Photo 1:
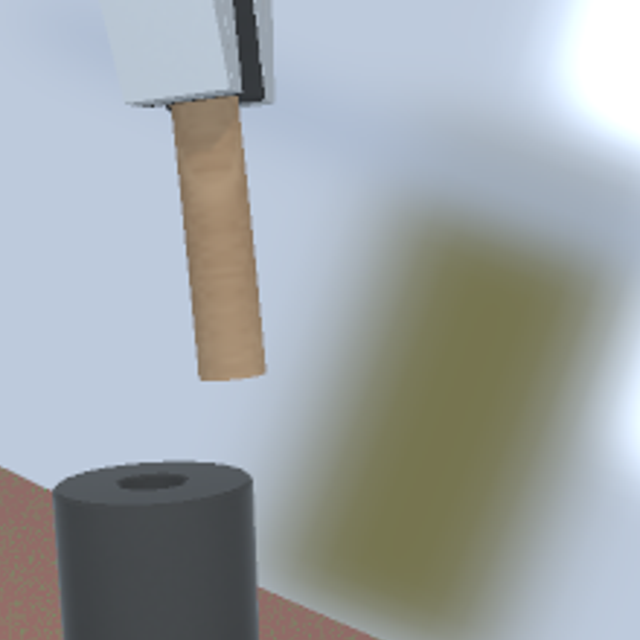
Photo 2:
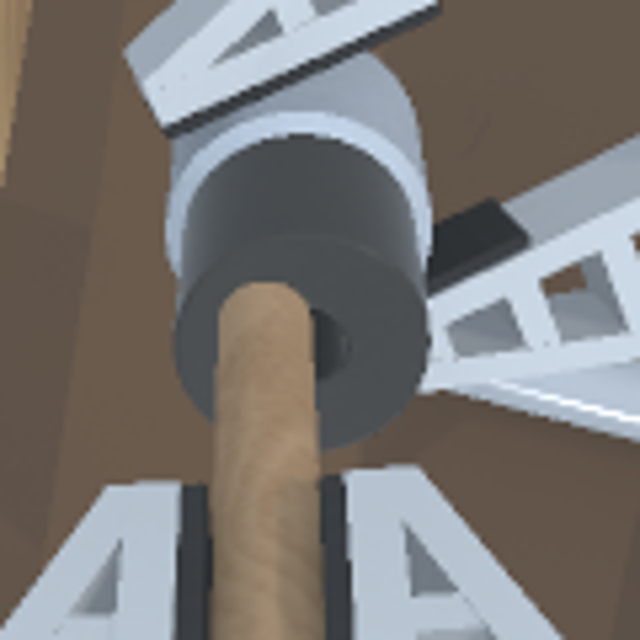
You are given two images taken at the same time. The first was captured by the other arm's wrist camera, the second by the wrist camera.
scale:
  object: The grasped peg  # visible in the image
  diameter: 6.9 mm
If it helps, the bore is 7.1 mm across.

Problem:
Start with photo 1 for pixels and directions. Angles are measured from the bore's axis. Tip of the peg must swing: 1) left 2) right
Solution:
1
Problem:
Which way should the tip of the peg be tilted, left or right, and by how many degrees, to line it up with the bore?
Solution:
Left, 2 degrees
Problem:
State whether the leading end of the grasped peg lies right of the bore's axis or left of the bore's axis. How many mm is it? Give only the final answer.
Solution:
right, 9 mm
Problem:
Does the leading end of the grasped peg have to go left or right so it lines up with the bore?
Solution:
left
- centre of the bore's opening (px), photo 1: [152, 481]
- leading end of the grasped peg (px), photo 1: [232, 375]
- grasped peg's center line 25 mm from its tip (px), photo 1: [207, 129]
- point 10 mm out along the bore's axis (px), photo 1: [146, 385]
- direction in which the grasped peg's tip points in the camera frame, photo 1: [0.10, 0.99, 0.00]
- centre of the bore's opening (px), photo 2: [302, 348]
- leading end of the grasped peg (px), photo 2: [264, 321]
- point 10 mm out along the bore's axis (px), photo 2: [304, 412]
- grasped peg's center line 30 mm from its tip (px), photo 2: [268, 565]
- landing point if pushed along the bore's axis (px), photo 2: [265, 257]
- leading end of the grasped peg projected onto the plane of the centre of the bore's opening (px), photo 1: [237, 476]
